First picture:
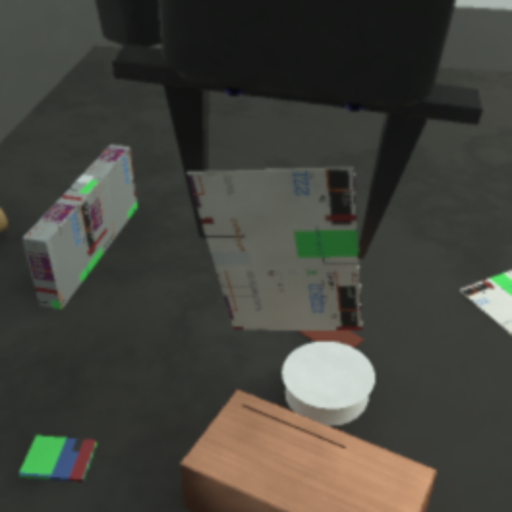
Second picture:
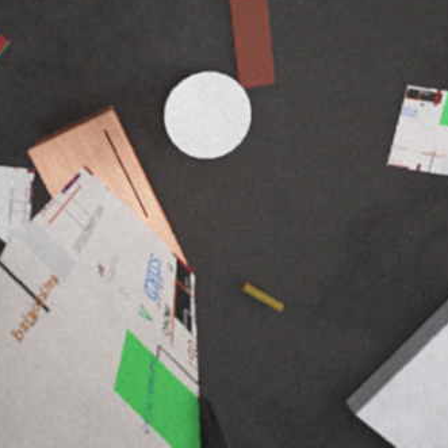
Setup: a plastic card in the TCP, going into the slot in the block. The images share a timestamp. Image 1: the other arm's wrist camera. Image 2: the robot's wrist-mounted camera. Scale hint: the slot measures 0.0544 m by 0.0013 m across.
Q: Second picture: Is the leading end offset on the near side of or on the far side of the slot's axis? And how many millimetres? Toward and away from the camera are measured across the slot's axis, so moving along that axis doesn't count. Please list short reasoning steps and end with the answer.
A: The second picture: leading end at x=138, y=219, slot at x=126, y=174
The first picture: leading end at x=297, y=329, slot at x=292, y=425
Let g be the gap along the axis, d the offset away from the second picture's camera, and s the offset to the right in the second picture
s ≈ 1.0 mm
In the second picture it looks 16.2 mm out along the axis: 0.28 g + 0.96 d - 0.01 s = 16.2
In the first picture it looks 39.5 mm out along the axis: 0.64 g - 0.47 d + 0.61 s = 39.5
Solving: g = 60.3 mm, d = -0.7 mm
Final answer: Near side, 0.7 mm
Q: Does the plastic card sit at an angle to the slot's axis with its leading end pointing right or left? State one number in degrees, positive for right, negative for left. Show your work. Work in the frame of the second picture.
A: Leading end at x=138, y=219
50 mm back along its center line: x=104, y=332
If it were straight, that would be at x=161, y=322
The difference has a component of 59.0 px left
At about 4.87 px/mm, that's 59.0 / 4.87 = 12.1 mm
Its tail end leans asin(12.1 / 50) = 14° that way, so its leading end points right
Final answer: 14
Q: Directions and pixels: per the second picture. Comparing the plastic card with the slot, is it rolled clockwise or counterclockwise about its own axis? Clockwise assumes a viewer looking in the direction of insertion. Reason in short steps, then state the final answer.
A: Across its leading end, its midline runs from x=87, y=168 to x=190, y=269
Matched to the slot, that would run from x=107, y=154 to x=168, y=280
So it's rolled about 21° counterclockwise
Final answer: Counterclockwise
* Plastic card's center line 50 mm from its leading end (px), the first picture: x=282, y=247
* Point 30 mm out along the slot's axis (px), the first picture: x=294, y=381
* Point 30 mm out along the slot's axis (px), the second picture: x=130, y=193
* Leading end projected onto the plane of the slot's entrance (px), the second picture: x=127, y=172
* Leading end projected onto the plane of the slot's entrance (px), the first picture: x=292, y=423
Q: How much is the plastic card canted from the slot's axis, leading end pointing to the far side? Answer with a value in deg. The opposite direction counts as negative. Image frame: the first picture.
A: 12
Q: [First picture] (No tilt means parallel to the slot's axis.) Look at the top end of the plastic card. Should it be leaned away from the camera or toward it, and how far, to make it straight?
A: Away from the camera, 12 degrees
